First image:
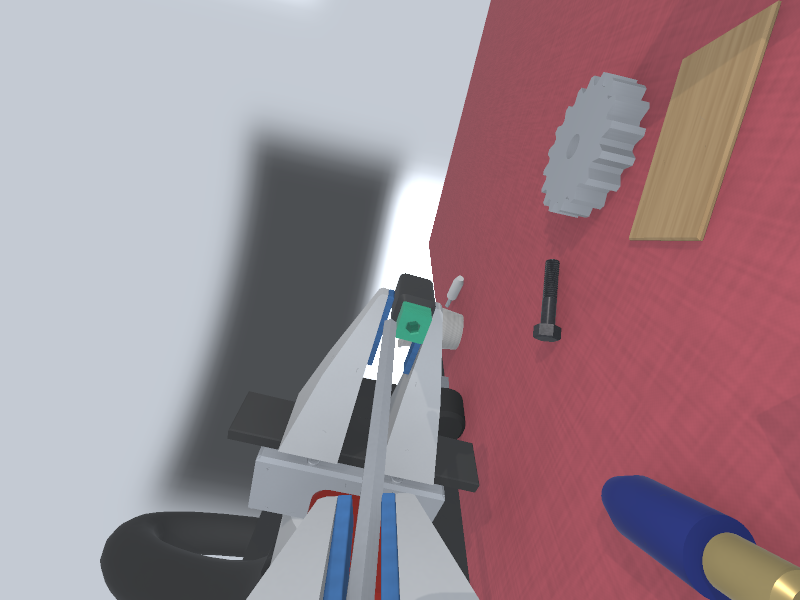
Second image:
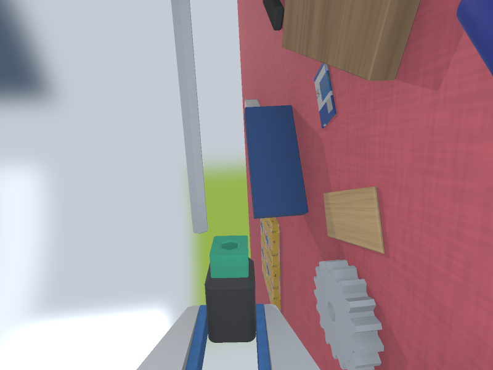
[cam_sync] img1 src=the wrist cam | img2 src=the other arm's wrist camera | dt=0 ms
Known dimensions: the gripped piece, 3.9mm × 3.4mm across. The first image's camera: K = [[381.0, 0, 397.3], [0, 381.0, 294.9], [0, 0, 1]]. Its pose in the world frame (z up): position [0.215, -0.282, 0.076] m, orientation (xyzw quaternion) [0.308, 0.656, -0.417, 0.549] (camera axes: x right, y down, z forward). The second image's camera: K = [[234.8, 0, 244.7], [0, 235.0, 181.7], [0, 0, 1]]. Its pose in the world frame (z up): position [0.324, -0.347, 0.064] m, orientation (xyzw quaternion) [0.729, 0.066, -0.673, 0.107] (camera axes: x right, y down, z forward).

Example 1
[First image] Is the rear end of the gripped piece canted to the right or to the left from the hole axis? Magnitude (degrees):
1° left

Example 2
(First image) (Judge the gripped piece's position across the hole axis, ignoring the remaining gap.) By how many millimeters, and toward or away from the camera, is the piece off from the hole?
3.1 mm toward the camera.

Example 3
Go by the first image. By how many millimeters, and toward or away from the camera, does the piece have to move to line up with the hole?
3.1 mm away from the camera.

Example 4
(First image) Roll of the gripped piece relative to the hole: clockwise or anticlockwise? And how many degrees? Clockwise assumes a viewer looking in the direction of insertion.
7° anticlockwise

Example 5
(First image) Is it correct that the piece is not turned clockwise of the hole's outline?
Yes

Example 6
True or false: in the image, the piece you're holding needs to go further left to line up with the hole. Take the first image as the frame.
False

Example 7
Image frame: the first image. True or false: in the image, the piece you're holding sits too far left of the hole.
True
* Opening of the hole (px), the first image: [413, 328]
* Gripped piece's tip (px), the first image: [390, 324]
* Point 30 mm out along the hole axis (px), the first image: [414, 403]
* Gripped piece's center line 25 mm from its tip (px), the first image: [383, 384]
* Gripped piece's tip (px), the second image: [200, 230]
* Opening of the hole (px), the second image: [229, 244]
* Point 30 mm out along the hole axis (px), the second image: [224, 114]
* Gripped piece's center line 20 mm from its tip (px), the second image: [193, 147]
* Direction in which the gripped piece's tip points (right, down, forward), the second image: [0.04, 0.97, 0.23]
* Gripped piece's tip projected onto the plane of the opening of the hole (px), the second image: [201, 242]
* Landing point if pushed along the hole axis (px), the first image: [390, 318]

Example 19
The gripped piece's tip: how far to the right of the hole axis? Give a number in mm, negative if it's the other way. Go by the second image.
-6.8

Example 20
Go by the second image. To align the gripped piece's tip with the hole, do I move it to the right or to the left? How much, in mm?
6.8 mm right
